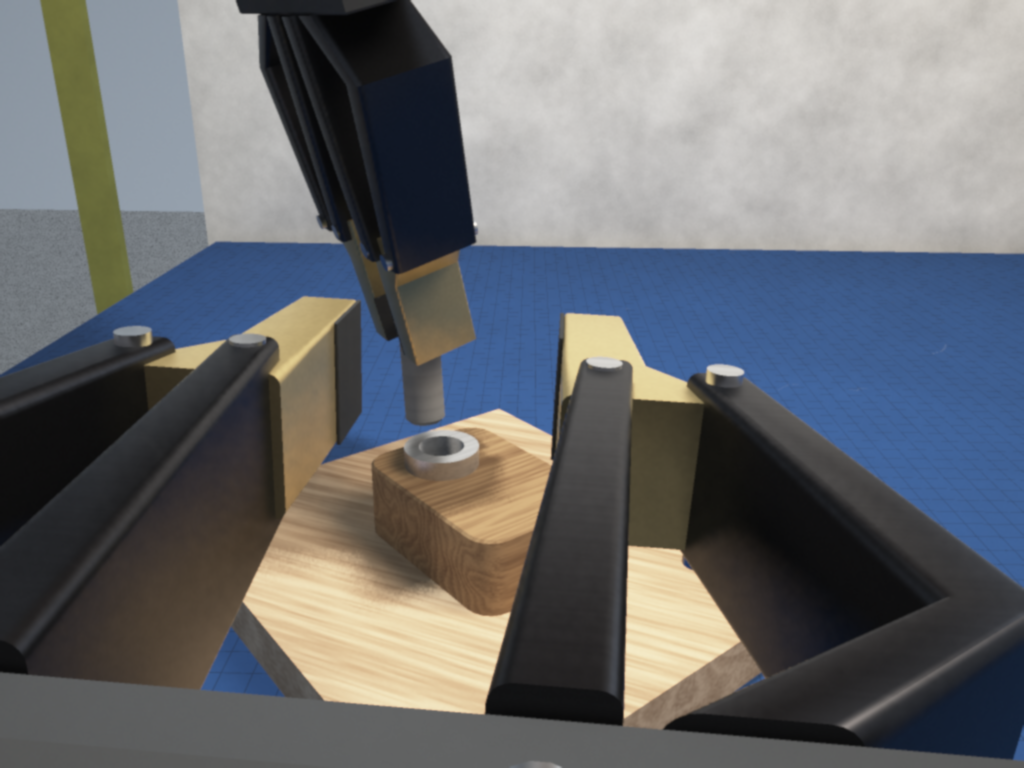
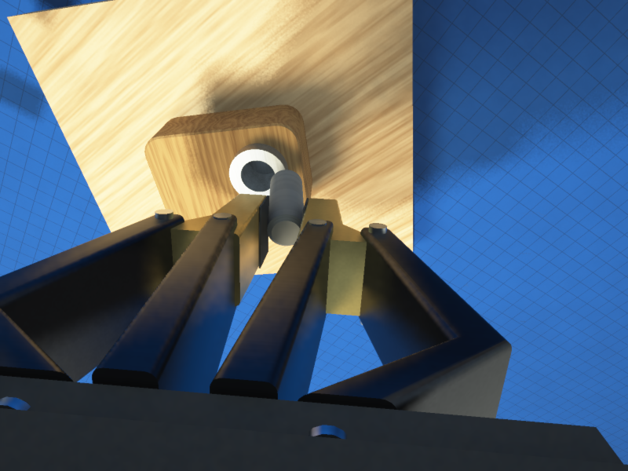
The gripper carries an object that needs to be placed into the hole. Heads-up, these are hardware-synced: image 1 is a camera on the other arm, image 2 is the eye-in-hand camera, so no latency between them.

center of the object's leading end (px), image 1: x=425, y=420
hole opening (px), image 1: x=441, y=445
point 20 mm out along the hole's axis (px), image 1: x=440, y=386
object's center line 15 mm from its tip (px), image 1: x=422, y=376
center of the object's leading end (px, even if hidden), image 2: x=286, y=182
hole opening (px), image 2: x=258, y=176
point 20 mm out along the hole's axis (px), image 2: x=249, y=201
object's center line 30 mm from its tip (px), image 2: x=286, y=223
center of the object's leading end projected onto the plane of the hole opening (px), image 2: x=287, y=178
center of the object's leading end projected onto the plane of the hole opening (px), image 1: x=426, y=431

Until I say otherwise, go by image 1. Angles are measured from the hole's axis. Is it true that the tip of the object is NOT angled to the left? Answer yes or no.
yes

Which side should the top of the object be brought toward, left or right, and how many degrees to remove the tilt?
Right, 2°

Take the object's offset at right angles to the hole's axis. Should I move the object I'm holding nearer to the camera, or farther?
I should move it nearer.

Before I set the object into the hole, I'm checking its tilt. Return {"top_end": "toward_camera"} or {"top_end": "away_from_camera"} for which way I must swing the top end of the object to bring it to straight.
{"top_end": "toward_camera"}

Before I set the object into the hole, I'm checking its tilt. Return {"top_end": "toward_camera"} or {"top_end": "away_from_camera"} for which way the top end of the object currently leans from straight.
{"top_end": "away_from_camera"}

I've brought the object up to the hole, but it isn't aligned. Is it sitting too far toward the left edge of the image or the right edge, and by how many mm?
The left edge, 4.8 mm

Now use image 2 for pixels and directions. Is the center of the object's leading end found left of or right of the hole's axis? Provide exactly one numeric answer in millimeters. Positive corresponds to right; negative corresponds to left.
+11.5

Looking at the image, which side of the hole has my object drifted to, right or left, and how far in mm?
Right, 11.5 mm
